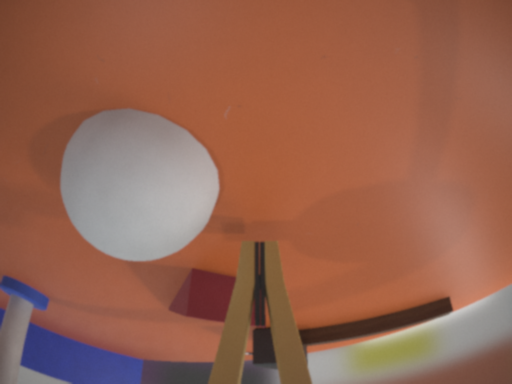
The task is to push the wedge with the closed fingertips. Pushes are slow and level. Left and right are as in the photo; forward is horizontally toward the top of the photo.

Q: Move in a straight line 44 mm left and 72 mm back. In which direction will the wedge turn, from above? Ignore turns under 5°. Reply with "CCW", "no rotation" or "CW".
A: CCW

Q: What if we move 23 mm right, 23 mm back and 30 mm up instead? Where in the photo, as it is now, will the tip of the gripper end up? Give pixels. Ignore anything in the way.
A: (303, 320)
